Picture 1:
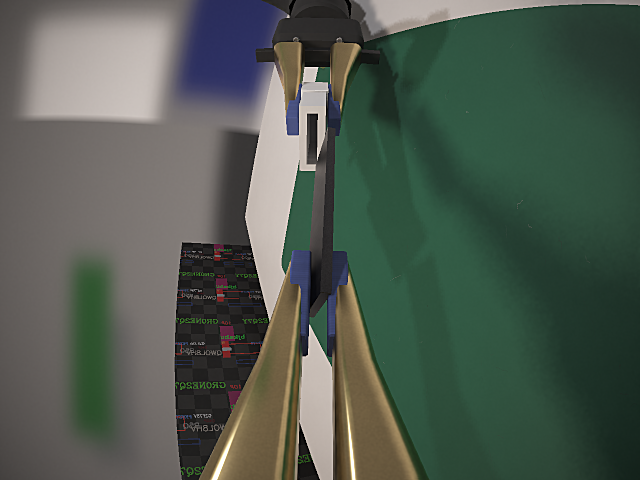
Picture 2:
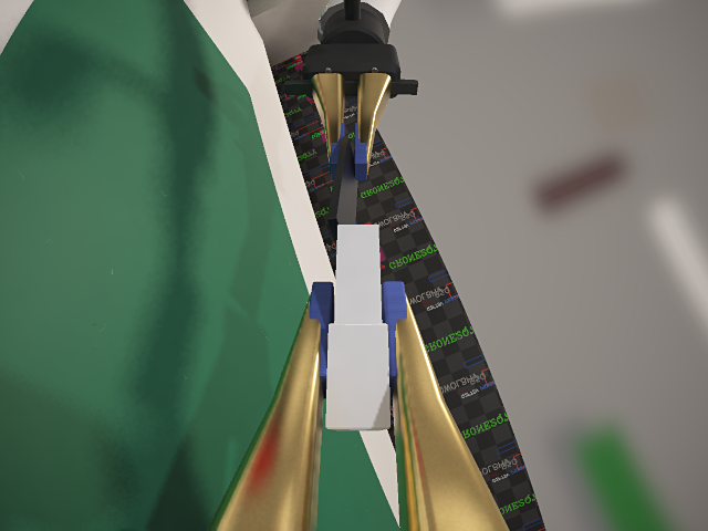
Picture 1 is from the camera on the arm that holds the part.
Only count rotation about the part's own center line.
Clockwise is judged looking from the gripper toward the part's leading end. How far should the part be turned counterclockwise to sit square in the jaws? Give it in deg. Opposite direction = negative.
+12
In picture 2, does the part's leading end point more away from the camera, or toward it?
toward
